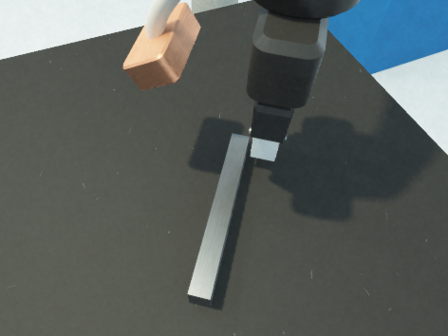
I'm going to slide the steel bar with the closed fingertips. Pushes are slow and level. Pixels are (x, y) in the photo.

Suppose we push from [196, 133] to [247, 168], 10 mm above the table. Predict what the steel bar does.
It slides, and turns clockwise by about 20° (seen from above).
